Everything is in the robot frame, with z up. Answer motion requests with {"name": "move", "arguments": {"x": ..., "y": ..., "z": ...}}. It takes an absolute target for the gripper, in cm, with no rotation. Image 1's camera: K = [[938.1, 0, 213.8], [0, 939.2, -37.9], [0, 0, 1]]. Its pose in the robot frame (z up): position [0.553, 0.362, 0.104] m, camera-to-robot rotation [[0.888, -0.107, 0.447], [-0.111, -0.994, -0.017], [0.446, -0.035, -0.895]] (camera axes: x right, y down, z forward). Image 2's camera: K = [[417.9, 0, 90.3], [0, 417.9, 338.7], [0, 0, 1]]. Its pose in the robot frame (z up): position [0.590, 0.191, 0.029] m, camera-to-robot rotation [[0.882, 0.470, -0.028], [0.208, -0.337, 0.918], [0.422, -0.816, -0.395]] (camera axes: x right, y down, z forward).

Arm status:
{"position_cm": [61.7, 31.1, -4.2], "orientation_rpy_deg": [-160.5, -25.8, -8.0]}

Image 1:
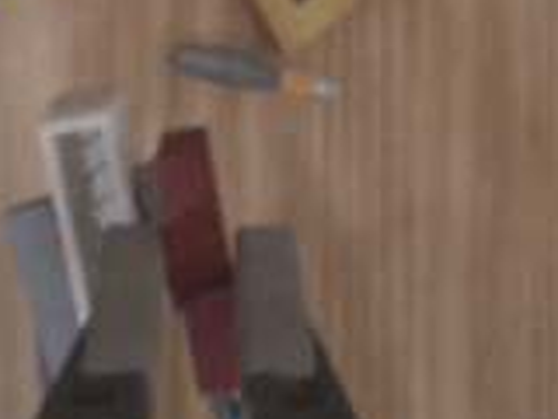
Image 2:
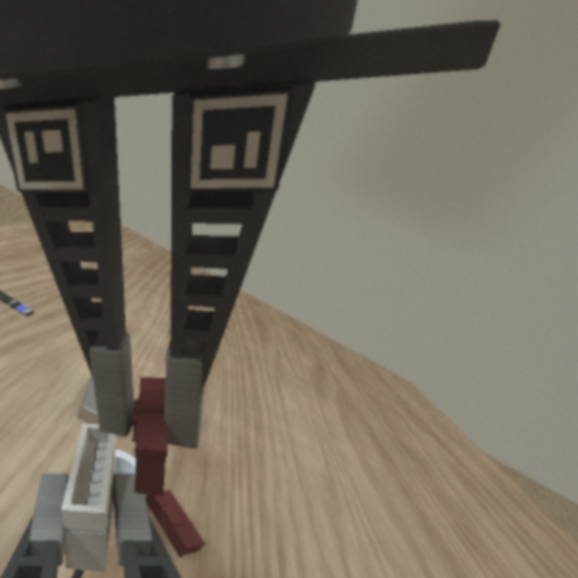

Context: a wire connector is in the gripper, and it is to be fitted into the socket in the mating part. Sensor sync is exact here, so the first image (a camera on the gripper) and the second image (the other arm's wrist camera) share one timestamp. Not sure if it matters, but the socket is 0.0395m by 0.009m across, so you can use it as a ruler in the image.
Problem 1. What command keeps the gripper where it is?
{"name": "move", "arguments": {"x": 61.7, "y": 31.1, "z": -4.2}}
